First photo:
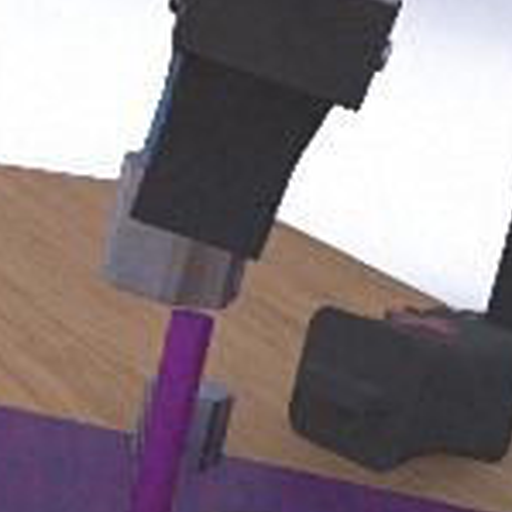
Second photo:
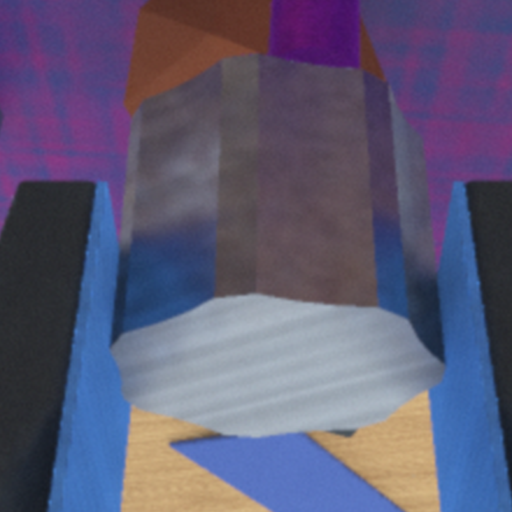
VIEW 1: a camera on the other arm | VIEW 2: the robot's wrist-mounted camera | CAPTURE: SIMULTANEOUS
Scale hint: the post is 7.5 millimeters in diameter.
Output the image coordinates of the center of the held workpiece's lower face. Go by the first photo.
(166, 286)

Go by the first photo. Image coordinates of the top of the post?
(193, 314)

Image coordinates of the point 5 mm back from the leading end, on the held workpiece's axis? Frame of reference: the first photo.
(173, 257)

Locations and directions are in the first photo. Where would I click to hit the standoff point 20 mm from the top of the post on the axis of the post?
(219, 198)

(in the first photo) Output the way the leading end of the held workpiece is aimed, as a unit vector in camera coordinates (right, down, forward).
[-0.20, 0.94, 0.28]

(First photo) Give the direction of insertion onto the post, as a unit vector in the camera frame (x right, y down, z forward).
[-0.19, 0.95, 0.23]

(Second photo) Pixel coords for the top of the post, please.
(313, 76)

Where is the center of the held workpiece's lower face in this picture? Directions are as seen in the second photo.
(275, 145)

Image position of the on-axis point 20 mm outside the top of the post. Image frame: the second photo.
(304, 301)

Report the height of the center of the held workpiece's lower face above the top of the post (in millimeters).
3.3 mm

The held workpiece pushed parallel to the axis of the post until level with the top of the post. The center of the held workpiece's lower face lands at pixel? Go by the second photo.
(277, 113)

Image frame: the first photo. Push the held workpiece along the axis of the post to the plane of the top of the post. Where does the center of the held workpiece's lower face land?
(162, 304)

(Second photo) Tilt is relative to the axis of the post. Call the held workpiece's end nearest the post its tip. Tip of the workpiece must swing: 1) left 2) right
2

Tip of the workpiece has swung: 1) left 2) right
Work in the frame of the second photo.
1

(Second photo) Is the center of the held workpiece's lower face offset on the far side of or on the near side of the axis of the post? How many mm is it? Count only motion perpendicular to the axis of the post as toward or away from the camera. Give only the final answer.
Far side, 5.2 mm

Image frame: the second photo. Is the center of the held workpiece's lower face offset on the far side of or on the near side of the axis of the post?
Far side

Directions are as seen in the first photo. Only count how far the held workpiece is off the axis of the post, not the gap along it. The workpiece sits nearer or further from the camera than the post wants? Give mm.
Further, 2.6 mm.

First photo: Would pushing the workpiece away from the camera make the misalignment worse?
Yes
